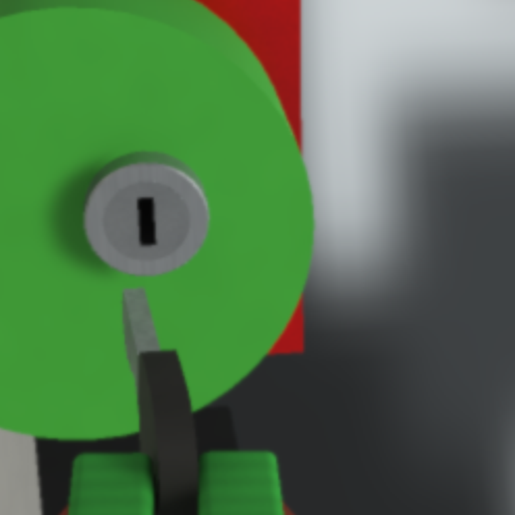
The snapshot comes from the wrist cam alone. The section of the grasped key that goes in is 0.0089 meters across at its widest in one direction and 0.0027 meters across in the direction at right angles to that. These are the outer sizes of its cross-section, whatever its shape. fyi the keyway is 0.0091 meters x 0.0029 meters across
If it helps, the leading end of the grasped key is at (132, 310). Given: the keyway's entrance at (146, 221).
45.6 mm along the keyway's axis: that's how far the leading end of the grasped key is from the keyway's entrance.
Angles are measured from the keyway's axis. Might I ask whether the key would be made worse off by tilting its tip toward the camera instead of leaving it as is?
No
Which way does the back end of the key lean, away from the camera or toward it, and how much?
Toward the camera, 4 degrees.
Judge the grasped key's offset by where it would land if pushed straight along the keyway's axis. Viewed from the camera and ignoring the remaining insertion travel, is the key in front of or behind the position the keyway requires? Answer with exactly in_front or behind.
in_front
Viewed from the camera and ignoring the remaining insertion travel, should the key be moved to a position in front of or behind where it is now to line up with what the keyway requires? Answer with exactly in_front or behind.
behind
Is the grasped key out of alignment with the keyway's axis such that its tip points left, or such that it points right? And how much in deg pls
5° left
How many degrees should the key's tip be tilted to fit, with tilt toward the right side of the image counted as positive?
5°
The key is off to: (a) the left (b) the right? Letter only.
a
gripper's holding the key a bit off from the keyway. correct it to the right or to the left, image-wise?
to the right
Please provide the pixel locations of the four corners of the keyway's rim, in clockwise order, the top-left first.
(136, 197), (153, 196), (156, 245), (139, 246)
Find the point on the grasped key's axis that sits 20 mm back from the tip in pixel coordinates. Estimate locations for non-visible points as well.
(149, 384)
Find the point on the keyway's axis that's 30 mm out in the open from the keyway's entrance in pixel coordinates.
(153, 308)
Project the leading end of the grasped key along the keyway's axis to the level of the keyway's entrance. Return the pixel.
(127, 175)
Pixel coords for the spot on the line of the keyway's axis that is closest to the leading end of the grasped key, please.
(157, 366)
